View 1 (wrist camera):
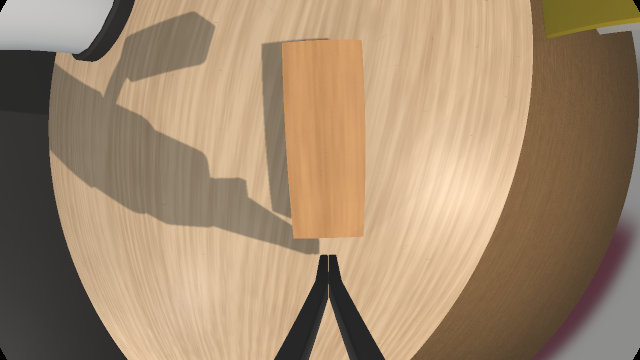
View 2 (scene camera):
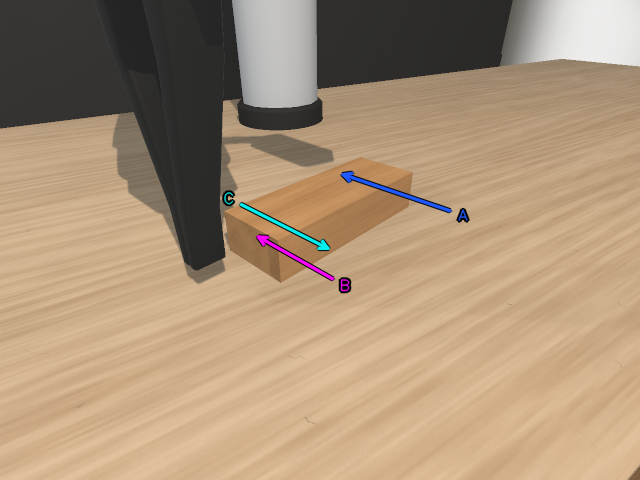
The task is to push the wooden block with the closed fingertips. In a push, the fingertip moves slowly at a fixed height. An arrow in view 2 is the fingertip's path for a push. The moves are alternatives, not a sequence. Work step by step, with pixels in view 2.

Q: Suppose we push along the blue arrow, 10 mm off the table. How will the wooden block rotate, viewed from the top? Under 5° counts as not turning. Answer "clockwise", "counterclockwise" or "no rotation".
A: Center of mass: (327, 208)
Path: (449, 210) to (343, 174)
Looking along the push, its line passes 45 mm right of the center of mass.
Pushing on the right turns it counterclockwise.
Answer: counterclockwise

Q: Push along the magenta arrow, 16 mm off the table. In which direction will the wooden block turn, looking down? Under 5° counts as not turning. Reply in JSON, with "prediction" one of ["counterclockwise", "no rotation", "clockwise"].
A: Center of mass: (327, 208)
Path: (332, 278) to (258, 237)
Looking along the push, its line passes 49 mm left of the center of mass.
Pushing on the left turns it clockwise.
Answer: {"prediction": "clockwise"}
